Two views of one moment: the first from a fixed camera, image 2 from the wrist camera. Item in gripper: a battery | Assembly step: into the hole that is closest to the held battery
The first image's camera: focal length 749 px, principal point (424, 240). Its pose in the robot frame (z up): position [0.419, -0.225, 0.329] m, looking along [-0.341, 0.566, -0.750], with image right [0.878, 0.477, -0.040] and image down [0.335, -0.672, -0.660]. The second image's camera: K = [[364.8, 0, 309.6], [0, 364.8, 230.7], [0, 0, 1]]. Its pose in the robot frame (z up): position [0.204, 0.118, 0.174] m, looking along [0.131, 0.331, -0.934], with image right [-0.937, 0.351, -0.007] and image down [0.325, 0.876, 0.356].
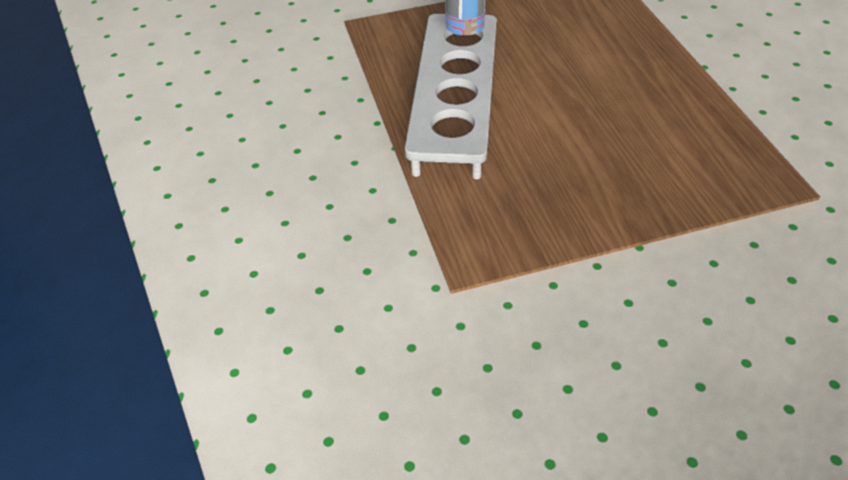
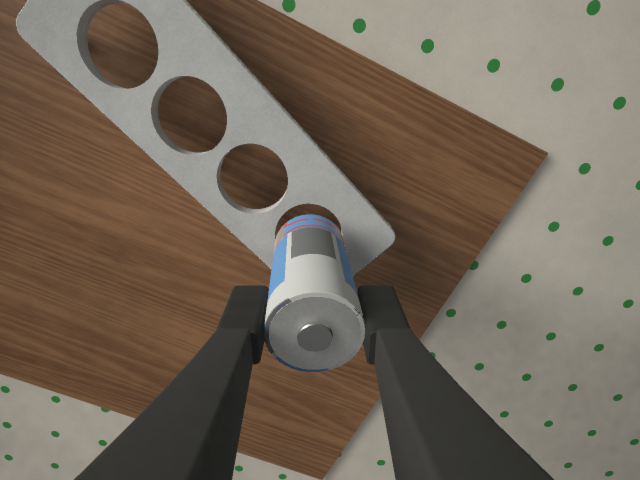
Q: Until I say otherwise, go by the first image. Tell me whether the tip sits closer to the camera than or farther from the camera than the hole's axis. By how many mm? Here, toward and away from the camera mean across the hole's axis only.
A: Farther, 1 mm
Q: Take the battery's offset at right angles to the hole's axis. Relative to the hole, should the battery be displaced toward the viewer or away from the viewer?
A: Toward the viewer
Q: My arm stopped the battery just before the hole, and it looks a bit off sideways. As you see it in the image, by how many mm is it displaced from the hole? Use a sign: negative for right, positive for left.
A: -1 mm
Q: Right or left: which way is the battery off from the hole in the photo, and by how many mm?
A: Right, 1 mm
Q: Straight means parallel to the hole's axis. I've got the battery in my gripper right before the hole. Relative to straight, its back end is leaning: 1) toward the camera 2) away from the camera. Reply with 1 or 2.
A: 2
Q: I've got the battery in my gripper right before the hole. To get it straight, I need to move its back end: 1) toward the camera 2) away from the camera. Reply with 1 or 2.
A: 1
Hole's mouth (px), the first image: (463, 35)
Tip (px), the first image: (464, 25)
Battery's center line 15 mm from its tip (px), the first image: (465, 4)
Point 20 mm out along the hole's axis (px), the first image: (463, 8)
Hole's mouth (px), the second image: (308, 236)
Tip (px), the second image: (309, 245)
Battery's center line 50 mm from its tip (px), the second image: (314, 335)
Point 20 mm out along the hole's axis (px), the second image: (307, 257)
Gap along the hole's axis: 6 mm
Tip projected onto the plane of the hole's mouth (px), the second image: (309, 239)
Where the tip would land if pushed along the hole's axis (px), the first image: (464, 34)
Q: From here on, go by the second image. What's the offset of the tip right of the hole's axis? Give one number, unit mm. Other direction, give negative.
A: 0
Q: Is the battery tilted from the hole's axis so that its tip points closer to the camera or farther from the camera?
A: Closer
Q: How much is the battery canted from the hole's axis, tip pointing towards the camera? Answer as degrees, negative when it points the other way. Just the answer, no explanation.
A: 4
